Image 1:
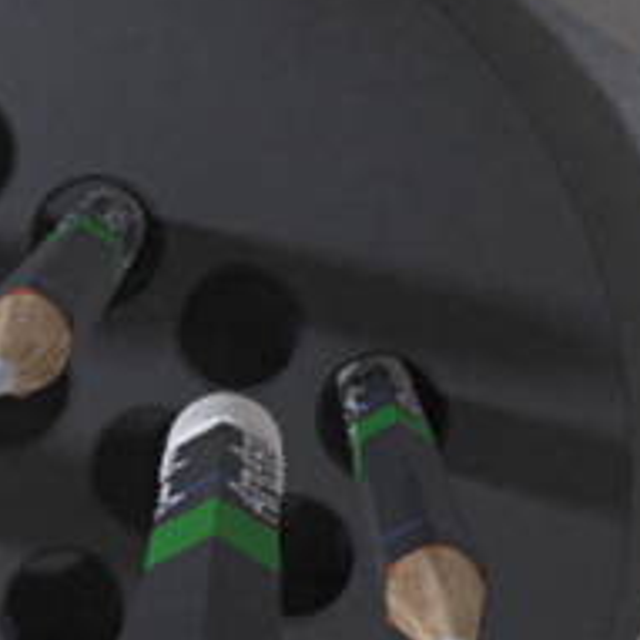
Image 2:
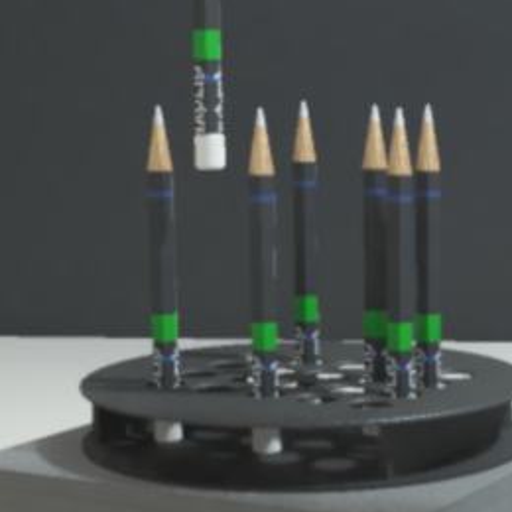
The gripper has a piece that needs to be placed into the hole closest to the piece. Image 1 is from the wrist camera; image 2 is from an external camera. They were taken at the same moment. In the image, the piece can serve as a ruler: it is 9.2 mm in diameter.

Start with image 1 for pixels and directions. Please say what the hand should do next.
Shift the piece 2 mm down in the image. Then slide it straight in.
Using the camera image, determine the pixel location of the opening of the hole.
[239, 330]
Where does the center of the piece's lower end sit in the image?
[225, 447]
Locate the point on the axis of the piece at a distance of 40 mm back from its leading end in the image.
[212, 591]
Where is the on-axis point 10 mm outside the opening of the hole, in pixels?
[238, 344]
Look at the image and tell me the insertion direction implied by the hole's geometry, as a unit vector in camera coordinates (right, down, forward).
[0.00, -0.03, 1.00]
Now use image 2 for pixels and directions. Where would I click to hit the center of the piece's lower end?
[210, 168]
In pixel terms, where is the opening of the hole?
[215, 387]
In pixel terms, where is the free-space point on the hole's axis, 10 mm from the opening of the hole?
[214, 358]
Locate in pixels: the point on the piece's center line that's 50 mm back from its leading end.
[206, 10]
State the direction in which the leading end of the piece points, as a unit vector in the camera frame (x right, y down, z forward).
[0.00, 0.98, 0.21]
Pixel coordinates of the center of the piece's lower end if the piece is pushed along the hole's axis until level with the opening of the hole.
[215, 388]
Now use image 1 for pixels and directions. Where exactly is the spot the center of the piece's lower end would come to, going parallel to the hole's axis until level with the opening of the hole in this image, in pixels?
[237, 313]
